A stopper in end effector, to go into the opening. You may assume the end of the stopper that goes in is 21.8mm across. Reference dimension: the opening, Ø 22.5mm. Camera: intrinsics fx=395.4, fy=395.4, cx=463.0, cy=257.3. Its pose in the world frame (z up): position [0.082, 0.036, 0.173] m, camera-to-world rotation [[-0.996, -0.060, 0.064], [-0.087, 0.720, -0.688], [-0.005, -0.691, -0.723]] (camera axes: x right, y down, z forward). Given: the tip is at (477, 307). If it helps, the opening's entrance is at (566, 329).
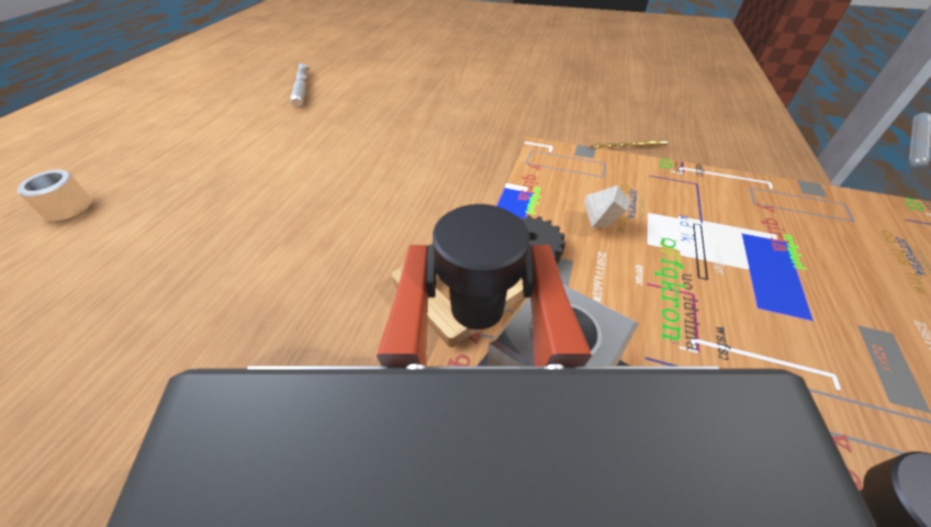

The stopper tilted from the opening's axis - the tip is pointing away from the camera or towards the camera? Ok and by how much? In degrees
1 degree towards

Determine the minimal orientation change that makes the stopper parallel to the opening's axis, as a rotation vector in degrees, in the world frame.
[-1, 1, 0]

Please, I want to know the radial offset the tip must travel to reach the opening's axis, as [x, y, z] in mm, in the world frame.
[-33.2, 6.5, 0.0]
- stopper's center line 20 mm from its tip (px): (479, 272)
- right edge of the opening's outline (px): (597, 336)
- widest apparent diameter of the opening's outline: 64 px
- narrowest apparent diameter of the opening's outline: 50 px
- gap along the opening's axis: 1 mm
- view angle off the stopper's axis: 37 degrees
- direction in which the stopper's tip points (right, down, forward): [0.00, 0.70, 0.72]
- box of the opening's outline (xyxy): [535, 305, 597, 357]

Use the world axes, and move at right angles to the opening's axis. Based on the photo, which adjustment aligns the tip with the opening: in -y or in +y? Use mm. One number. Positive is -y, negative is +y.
-6
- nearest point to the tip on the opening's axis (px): (567, 328)

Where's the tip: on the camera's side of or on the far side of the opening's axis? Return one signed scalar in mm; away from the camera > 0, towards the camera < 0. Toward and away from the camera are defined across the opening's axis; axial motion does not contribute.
1

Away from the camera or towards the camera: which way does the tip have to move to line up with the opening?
towards
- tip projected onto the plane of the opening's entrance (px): (477, 309)
